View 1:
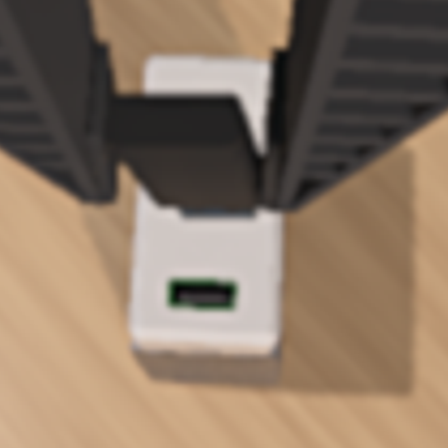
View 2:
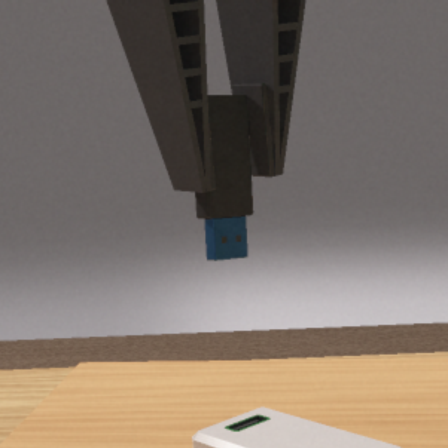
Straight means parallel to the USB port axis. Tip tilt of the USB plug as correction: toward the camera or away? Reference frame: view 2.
As correction, the tip should be tilted 8° away from the camera.

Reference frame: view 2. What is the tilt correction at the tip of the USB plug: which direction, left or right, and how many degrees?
Right, 3°

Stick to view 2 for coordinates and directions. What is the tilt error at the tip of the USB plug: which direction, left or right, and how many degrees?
Left, 3°

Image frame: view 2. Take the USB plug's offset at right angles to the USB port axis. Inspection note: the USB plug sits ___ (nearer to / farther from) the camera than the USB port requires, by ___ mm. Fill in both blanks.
Nearer to, 3.6 mm

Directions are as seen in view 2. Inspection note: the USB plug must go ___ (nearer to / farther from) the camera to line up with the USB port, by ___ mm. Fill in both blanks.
Farther from, 3.6 mm

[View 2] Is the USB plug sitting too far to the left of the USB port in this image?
Yes

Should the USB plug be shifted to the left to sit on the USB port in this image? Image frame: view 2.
No

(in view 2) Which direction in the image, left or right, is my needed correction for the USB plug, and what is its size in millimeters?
Right, 0.8 mm
